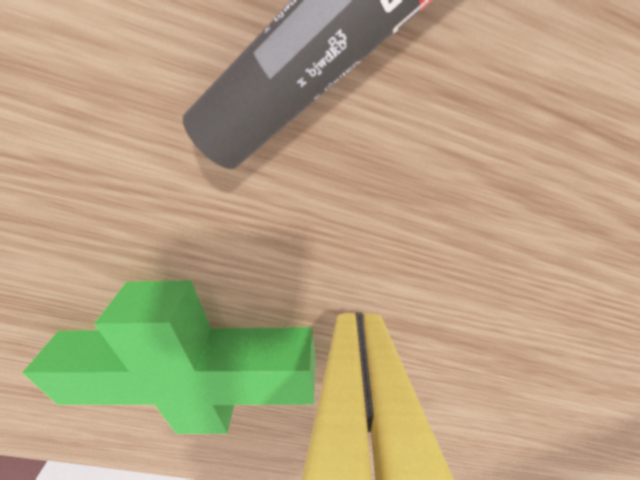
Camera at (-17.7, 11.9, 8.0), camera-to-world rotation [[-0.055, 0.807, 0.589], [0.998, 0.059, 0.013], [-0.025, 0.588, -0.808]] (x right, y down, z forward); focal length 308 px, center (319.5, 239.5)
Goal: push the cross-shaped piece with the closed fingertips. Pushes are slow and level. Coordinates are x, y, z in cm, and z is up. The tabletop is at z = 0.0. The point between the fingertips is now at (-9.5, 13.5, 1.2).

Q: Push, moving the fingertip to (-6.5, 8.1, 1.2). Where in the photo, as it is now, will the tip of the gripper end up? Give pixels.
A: (209, 363)

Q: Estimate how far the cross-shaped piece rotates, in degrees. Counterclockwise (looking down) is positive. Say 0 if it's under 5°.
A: -7
